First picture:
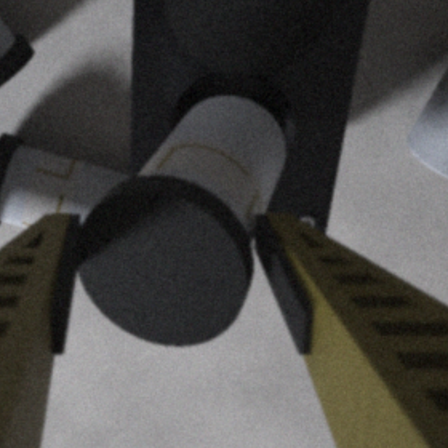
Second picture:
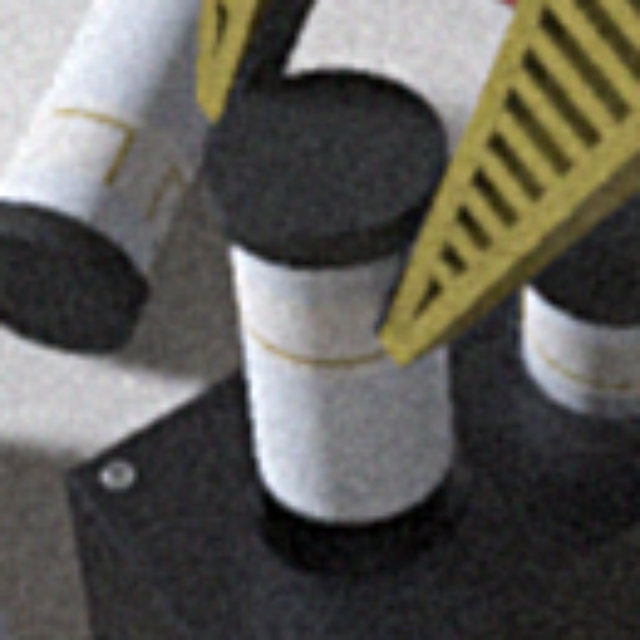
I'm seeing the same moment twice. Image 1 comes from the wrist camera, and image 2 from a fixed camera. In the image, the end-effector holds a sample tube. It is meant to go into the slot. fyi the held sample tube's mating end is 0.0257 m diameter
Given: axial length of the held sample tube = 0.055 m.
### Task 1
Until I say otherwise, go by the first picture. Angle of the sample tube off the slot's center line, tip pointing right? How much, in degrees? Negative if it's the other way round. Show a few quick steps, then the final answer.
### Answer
Tip at [231, 146]
50 mm back along its center line: [166, 255]
If it were straight, that would be at [223, 285]
The difference has a component of 58.0 px left
At about 5.7 px/mm, that's 58.0 / 5.7 = 10.2 mm
Its back end leans asin(10.2 / 50) = 12° that way, so its tip points right
=> 12
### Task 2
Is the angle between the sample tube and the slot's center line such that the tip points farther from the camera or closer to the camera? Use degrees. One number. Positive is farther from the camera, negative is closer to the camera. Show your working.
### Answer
Tip at [231, 146]
50 mm back along its center line: [166, 255]
If it were straight, that would be at [223, 285]
The difference has a component of 20.8 px closer to the camera
At about 4.45 px/mm, that's 20.8 / 4.45 = 4.7 mm
Its back end leans asin(4.7 / 50) = 5° that way, so its tip points farther from the camera
=> 5
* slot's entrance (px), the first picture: [232, 127]
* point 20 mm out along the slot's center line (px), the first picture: [229, 169]
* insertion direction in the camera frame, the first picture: [0.15, -0.49, 0.86]
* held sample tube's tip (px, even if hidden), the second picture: [356, 453]
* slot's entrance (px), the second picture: [358, 487]
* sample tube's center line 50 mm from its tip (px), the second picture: [328, 180]
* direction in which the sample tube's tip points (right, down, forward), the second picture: [0.03, 0.76, 0.64]
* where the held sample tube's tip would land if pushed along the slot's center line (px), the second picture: [358, 487]
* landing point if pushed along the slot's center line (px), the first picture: [232, 127]
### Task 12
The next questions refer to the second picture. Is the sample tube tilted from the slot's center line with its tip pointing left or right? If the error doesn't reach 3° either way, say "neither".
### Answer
neither
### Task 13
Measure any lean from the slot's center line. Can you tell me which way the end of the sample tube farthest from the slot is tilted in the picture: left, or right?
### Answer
Left
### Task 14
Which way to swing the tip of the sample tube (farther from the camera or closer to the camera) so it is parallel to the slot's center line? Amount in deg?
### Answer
farther, 13°
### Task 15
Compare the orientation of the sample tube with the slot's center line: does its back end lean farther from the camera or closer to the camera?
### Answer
farther
